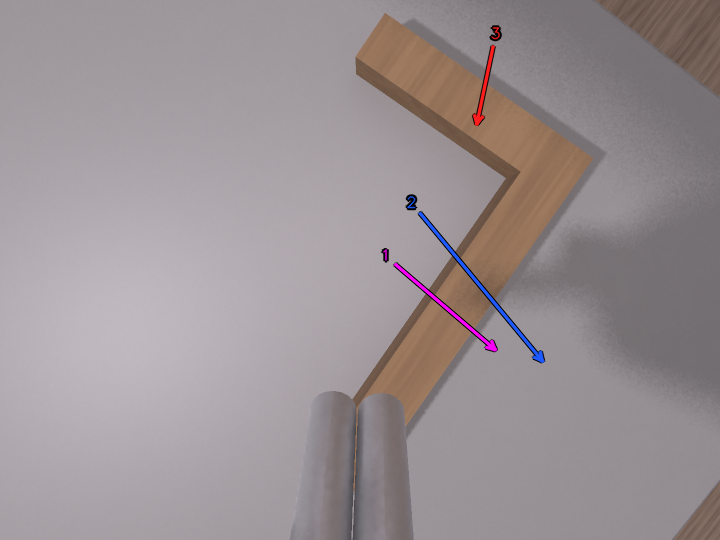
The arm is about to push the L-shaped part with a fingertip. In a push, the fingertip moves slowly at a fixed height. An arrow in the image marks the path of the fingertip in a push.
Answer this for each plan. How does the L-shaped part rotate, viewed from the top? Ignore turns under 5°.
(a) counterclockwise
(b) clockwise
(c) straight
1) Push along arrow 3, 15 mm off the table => c
